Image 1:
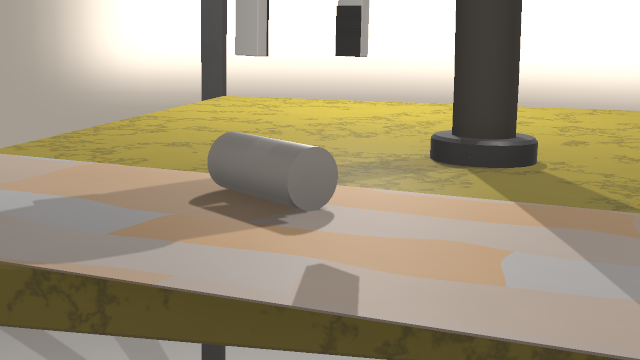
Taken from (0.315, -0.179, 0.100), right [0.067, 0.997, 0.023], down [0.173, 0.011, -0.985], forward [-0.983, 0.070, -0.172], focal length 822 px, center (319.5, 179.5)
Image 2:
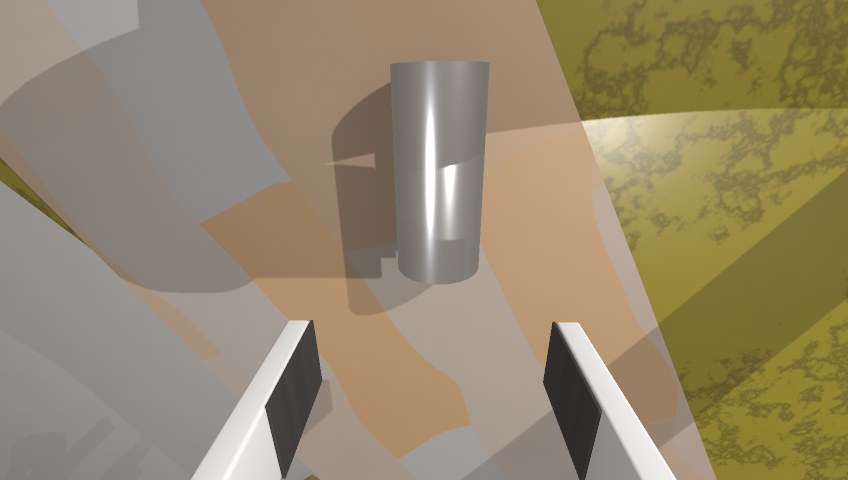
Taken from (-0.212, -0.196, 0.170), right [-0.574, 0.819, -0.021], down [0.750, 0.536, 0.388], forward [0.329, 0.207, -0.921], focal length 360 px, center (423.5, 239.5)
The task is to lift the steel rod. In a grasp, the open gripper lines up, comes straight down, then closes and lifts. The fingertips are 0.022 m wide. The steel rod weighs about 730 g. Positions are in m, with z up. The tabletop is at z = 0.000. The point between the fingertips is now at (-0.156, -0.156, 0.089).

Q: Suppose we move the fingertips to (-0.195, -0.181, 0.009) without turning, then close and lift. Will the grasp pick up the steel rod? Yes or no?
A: Yes

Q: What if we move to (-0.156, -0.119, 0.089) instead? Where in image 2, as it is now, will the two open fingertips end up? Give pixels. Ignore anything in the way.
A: (424, 408) and (638, 410)

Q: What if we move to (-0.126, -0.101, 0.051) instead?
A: (419, 397) and (567, 398)

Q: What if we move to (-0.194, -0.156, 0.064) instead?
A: (398, 220) and (606, 220)

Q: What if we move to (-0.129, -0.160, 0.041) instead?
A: (311, 314) and (462, 315)

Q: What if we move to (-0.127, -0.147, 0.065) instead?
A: (320, 371) and (492, 372)

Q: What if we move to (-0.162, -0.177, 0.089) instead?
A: (260, 302) and (503, 303)

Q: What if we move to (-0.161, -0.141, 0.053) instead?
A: (387, 298) and (558, 299)
